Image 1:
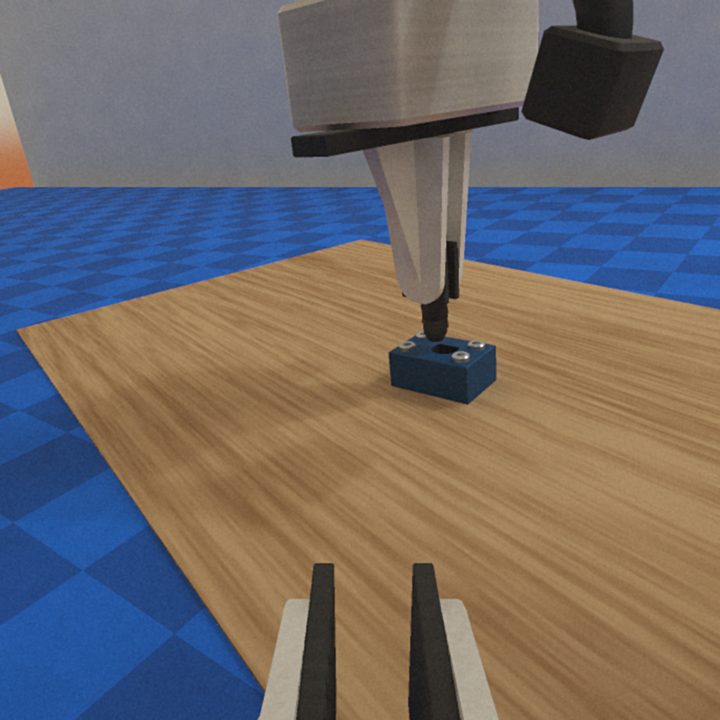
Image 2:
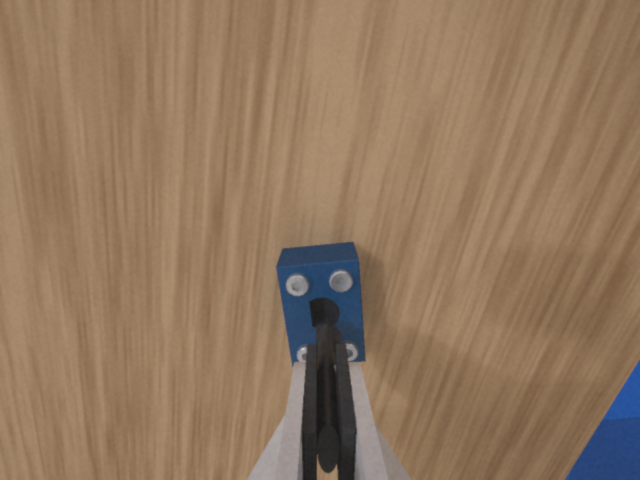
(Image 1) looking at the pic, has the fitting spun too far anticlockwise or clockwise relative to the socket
clockwise
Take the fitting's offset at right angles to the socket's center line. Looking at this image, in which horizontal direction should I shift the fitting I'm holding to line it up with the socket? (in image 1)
To the right.
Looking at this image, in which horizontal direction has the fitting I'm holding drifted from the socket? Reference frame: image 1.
To the left.
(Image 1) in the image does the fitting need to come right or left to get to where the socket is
right
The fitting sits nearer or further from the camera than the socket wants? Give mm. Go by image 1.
Further, 1.5 mm.
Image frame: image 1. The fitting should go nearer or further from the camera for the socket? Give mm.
Nearer, 1.5 mm.
